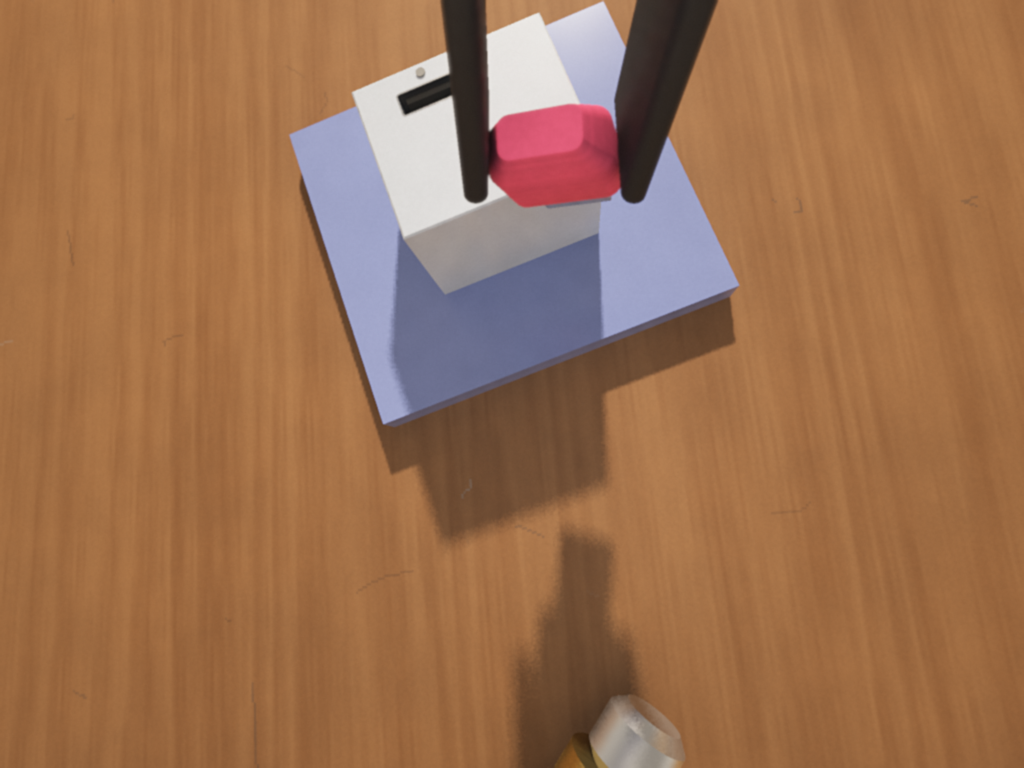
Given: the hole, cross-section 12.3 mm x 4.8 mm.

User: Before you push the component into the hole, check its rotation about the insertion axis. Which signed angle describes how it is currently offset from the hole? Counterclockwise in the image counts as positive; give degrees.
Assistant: -20°
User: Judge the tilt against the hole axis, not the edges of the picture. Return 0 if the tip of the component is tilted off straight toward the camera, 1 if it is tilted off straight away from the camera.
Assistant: 1
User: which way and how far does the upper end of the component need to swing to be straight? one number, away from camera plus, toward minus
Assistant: +10°
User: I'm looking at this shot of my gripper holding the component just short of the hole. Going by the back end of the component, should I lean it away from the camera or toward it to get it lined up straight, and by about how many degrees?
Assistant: Away from the camera, 10°
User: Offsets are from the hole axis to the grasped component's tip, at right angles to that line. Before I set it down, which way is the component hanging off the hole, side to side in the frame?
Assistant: Right
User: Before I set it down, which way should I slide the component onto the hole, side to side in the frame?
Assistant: Left
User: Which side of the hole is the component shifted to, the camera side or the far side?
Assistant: The camera side, 30 mm.
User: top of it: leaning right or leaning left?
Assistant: left
